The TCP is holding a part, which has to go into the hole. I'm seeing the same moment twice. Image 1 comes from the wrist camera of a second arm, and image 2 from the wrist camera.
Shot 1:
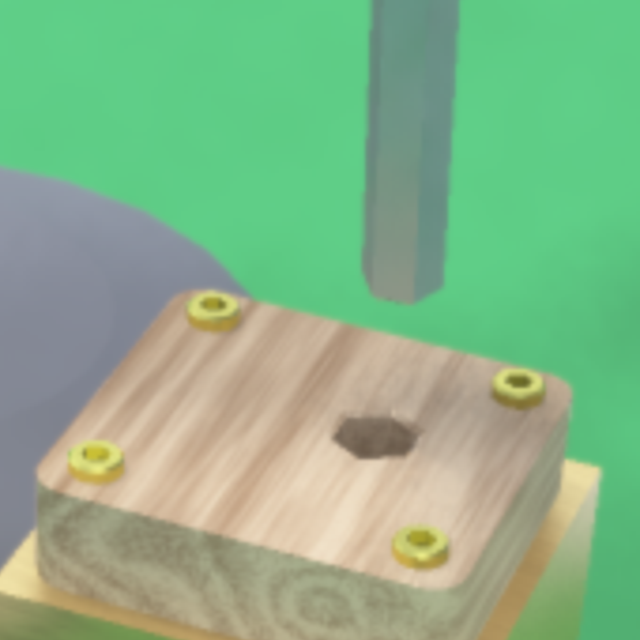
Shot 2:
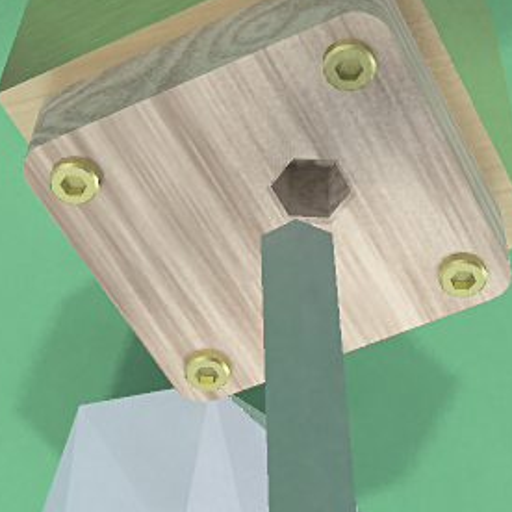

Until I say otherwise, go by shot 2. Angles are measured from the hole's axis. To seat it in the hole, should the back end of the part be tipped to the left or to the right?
left
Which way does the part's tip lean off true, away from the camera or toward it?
Toward
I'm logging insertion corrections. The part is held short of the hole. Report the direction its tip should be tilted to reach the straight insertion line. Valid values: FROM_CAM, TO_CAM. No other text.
FROM_CAM
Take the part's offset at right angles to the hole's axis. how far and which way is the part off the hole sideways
1.5 mm left
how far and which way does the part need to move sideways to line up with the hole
1.5 mm right
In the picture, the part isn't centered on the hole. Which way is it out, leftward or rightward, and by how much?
Leftward, 1.5 mm
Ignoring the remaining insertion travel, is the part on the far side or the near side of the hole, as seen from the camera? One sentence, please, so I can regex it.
It is on the near side.
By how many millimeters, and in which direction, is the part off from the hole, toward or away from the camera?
3.7 mm toward the camera
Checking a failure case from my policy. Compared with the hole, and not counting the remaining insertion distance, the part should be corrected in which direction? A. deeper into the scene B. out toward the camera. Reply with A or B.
A
